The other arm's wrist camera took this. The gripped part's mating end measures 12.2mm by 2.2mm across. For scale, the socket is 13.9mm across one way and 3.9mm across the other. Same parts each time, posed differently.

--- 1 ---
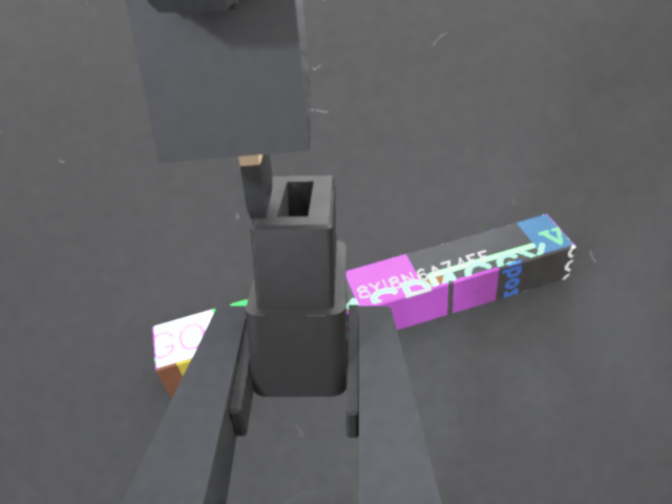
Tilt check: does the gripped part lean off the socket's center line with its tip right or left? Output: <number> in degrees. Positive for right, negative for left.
3

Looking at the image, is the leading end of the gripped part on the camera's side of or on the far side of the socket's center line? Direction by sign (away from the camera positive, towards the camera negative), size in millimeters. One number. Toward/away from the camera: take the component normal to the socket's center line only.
-4.8

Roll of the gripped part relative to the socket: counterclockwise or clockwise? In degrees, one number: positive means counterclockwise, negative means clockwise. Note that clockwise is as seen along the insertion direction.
3

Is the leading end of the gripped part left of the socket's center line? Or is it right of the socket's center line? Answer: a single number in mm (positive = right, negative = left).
-4.5

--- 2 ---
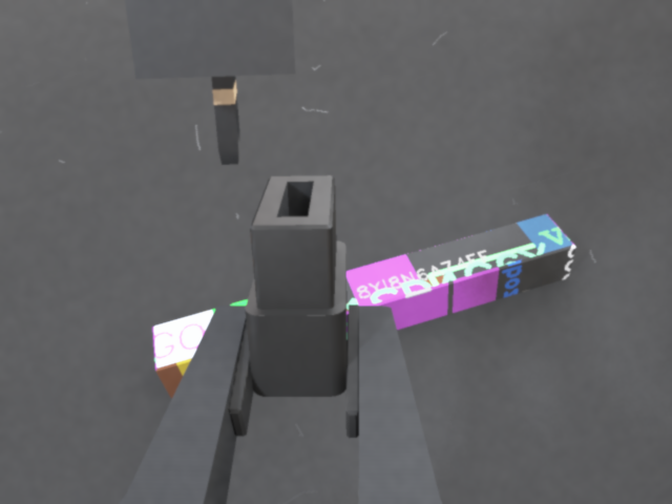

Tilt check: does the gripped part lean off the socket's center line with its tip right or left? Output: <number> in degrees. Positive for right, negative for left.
0

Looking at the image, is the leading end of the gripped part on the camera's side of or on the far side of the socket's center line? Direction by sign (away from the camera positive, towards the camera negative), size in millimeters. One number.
-4.1

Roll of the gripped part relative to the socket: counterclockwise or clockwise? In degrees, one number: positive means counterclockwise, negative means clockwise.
9

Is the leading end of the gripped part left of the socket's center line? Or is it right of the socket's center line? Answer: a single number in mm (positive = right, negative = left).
-7.8

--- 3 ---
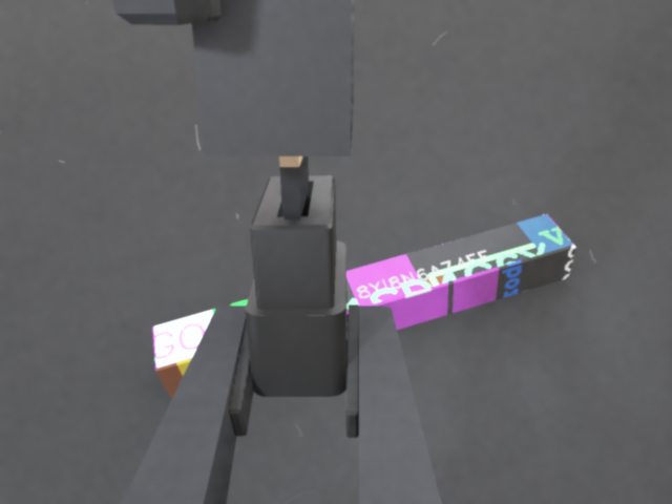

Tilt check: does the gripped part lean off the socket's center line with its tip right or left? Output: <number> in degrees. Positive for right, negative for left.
-1

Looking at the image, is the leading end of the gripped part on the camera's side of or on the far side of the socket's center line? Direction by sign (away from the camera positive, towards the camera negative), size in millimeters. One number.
-3.9

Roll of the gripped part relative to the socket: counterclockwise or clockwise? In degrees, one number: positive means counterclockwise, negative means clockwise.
-1

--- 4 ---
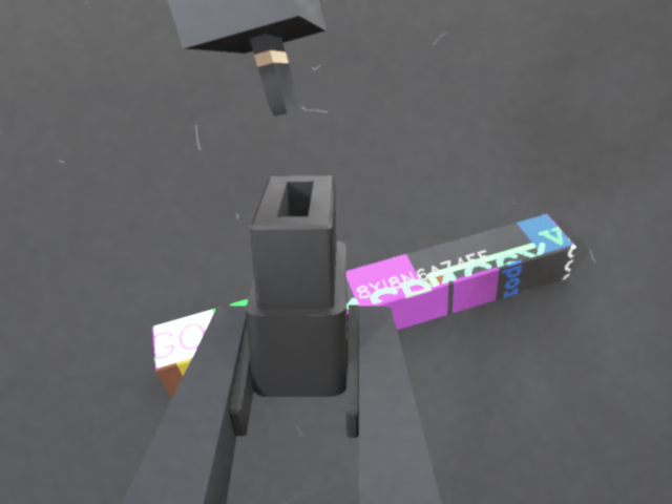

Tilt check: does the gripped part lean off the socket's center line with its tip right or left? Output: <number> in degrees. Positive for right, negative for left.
12

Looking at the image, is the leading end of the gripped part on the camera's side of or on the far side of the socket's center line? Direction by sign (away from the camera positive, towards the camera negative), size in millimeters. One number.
11.1

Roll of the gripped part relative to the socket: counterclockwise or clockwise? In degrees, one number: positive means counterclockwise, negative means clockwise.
-3

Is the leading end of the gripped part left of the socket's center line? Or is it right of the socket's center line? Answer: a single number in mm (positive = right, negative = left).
-0.7

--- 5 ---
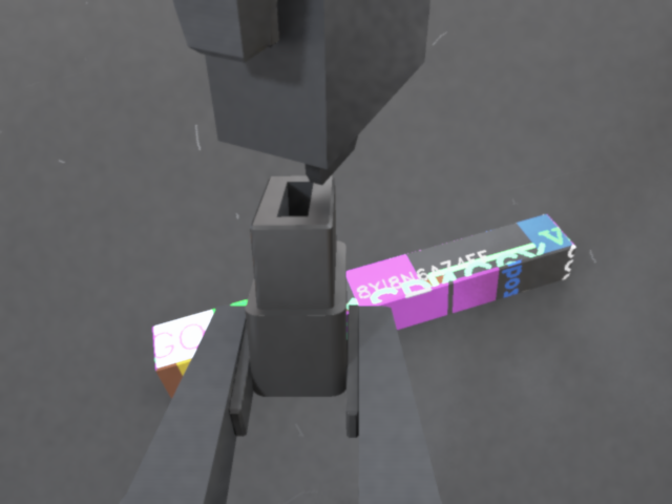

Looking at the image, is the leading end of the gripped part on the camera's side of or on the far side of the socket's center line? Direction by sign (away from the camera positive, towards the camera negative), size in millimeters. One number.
5.9

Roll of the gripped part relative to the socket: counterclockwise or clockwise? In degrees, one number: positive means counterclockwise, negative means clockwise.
-25

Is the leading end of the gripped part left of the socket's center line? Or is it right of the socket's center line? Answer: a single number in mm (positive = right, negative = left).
5.2

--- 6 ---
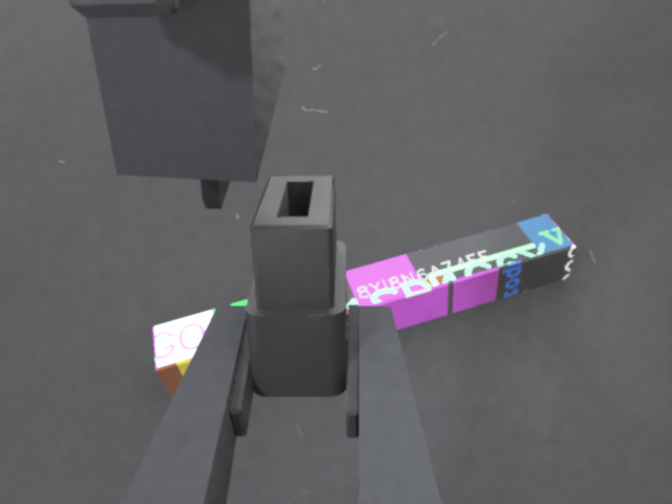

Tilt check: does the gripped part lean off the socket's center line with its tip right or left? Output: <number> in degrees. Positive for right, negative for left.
-2

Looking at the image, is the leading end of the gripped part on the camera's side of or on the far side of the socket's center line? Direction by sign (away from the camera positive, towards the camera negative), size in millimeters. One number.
1.7

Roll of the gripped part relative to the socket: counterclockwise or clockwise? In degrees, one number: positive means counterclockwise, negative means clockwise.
0

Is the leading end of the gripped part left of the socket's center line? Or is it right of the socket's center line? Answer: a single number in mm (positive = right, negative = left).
-9.9

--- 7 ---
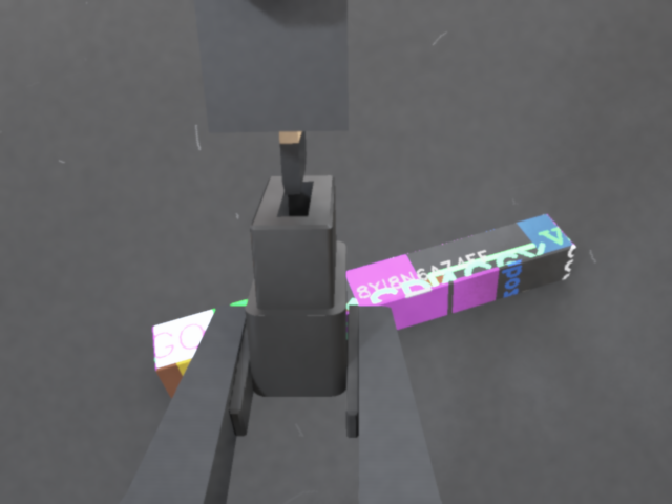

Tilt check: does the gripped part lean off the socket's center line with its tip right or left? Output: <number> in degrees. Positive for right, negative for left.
0

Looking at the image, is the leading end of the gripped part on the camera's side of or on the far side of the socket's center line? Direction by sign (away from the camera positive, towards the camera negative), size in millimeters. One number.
0.0

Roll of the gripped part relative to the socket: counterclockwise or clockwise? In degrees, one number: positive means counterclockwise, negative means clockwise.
0

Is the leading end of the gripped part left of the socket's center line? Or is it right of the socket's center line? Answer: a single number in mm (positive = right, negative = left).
0.0
